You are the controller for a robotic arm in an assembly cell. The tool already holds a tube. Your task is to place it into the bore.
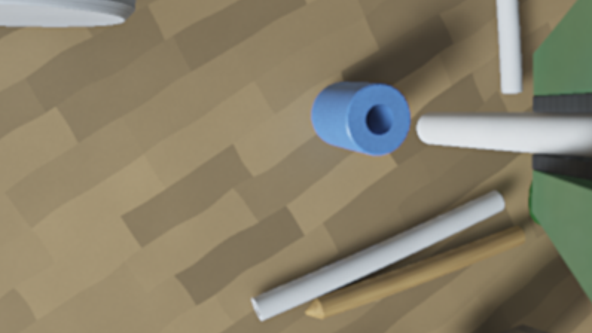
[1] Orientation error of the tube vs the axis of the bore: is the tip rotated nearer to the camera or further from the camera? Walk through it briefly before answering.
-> If it were straight, the tube would be seen about 31° from end-on
It's seen about 29° from end-on
Its tail end leans 31 - 29 = 2° nearer to the camera, so its tip points further from the camera
=> further
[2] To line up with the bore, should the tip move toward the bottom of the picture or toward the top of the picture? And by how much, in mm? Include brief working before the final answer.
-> Tip at (431, 127), bore at (379, 119)
Gap along the axis ≈ 23.9 mm
Pushed straight in, it lands at (377, 119)
Its miss has a component of 0.4 px toward the bottom of the picture
Scale that way ≈ 4.4 px/mm
Offset = 0.4 / 4.4 = 0.1 mm
=> up, 0.1 mm
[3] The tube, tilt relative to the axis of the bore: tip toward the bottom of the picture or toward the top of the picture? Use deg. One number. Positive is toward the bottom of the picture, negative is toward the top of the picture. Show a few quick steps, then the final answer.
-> Tip at (431, 127)
30 mm back along its center line: (522, 131)
If it were straight, that would be at (528, 142)
The difference has a component of 9.7 px toward the top of the picture
At about 6.38 px/mm, that's 9.7 / 6.38 = 1.5 mm
Its tail end leans asin(1.5 / 30) = 3° that way, so its tip points toward the bottom of the picture
=> 3
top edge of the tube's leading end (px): (433, 112)
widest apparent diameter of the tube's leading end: 31 px
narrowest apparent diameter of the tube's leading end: 27 px
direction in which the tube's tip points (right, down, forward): [-0.42, 0.00, 0.91]
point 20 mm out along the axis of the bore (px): (423, 126)
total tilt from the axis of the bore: 4°
